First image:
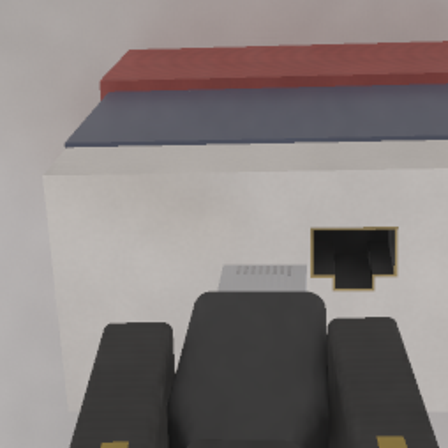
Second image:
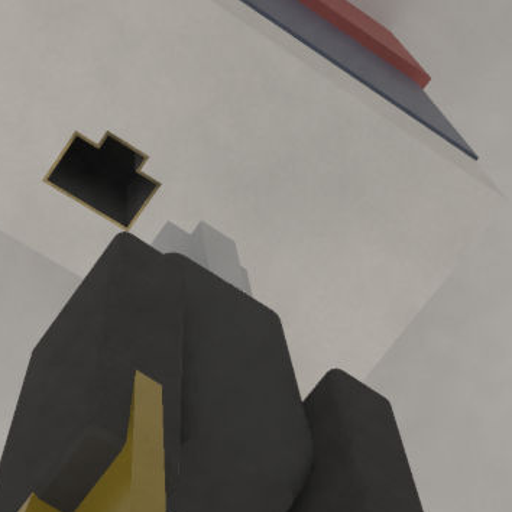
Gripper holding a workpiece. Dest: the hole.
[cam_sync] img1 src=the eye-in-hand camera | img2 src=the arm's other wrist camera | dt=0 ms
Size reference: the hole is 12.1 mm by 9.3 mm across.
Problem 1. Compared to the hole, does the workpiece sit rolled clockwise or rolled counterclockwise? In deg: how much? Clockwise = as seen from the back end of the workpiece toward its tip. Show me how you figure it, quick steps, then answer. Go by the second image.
Across its tip, its midline runs from (152, 240) to (230, 289)
Matched to the hole, that would run from (152, 241) to (231, 288)
So it's rolled about 1° clockwise
Answer: 1° clockwise

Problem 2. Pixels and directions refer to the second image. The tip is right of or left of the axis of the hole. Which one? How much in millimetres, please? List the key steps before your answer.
Tip at (191, 265), hole at (102, 182)
Gap along the axis ≈ 11.5 mm
Pushed straight in, it lands at (187, 229)
Its miss has a component of 83.4 px right
Scale that way ≈ 7.76 px/mm
Offset = 83.4 / 7.76 = 10.7 mm
Answer: 10.7 mm right

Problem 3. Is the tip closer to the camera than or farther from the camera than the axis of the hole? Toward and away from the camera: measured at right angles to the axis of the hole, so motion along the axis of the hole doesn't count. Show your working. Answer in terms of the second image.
The second image: tip at (191, 265), hole at (102, 182)
The first image: tip at (265, 286), hole at (353, 252)
Let g be the gap along the axis, d the offset away from the second image's camera, and s the offset to the right in the second image
s ≈ 10.7 mm
In the second image it looks 9.4 mm out along the axis: 0.34 g + 0.93 d - 0.09 s = 9.4
In the first image it looks 3.4 mm out along the axis: 0.35 g - 0.81 d + 0.47 s = 3.4
Solving: g = 11.4 mm, d = 7.0 mm
Answer: farther

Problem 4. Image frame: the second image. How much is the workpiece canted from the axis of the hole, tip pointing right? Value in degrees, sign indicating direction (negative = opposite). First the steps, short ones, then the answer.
Tip at (191, 265)
30 mm back along its center line: (207, 387)
If it were straight, that would be at (207, 387)
The difference has a component of 0.0 px right
At about 10.1 px/mm, that's 0.0 / 10.1 = 0.0 mm
Its back end leans asin(0.0 / 30) = 0° that way
Answer: 0
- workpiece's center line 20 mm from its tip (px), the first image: (258, 348)
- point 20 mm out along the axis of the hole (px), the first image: (359, 305)
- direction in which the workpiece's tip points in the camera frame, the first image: [0.06, -0.37, 0.93]
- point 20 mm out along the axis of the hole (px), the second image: (99, 243)
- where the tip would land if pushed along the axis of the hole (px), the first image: (268, 257)
